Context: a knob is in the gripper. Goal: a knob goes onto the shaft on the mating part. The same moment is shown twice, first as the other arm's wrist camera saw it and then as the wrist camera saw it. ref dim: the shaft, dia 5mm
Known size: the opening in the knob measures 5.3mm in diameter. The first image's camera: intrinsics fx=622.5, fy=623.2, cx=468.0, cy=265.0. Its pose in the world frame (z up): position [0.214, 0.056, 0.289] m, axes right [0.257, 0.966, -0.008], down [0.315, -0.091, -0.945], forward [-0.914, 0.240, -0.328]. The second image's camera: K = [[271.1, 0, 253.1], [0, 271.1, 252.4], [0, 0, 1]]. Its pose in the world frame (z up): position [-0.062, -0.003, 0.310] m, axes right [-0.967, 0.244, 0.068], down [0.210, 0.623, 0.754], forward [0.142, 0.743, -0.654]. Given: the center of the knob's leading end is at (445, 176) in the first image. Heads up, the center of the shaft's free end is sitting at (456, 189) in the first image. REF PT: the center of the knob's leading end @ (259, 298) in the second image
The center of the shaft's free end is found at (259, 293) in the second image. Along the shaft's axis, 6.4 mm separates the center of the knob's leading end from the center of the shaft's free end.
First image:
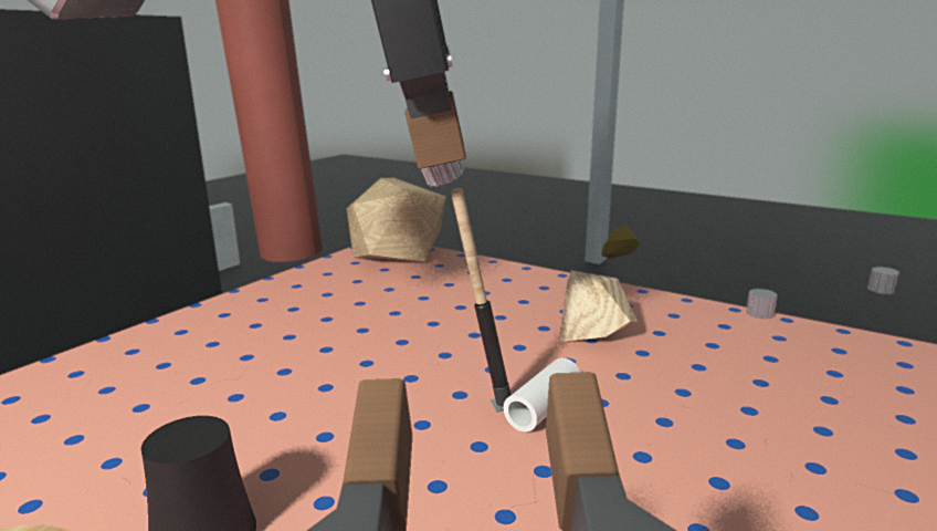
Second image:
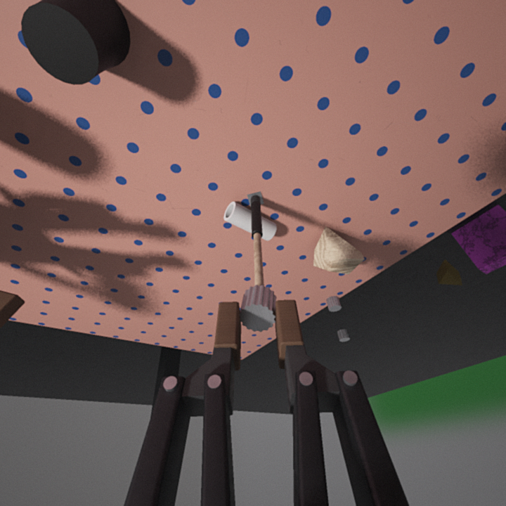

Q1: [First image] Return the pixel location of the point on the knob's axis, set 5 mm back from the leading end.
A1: (441, 166)
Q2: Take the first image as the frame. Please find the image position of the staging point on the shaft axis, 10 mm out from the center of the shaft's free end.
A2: (451, 166)
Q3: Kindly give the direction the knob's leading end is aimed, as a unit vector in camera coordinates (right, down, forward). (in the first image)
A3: [0.34, 0.81, 0.47]
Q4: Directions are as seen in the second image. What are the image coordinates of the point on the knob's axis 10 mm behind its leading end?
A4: (258, 311)
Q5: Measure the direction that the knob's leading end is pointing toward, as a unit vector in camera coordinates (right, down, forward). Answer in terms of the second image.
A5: [0.11, -0.48, 0.87]
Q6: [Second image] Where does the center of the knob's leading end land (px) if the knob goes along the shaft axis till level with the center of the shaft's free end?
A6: (259, 289)
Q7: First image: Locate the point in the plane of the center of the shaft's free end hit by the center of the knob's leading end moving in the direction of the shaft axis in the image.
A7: (449, 190)
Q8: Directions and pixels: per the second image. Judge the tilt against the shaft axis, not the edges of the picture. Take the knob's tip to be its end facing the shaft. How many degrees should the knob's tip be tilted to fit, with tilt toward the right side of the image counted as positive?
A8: -7°
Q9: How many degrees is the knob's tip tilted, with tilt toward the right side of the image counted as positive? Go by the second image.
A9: 7°
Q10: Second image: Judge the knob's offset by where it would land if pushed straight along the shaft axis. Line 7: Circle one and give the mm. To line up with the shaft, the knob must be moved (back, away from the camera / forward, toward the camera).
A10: Back, away from the camera, 3.2 mm
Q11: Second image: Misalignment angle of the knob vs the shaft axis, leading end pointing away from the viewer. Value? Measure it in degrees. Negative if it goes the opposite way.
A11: 9
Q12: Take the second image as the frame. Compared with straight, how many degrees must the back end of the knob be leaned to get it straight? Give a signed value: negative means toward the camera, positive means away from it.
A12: +9°
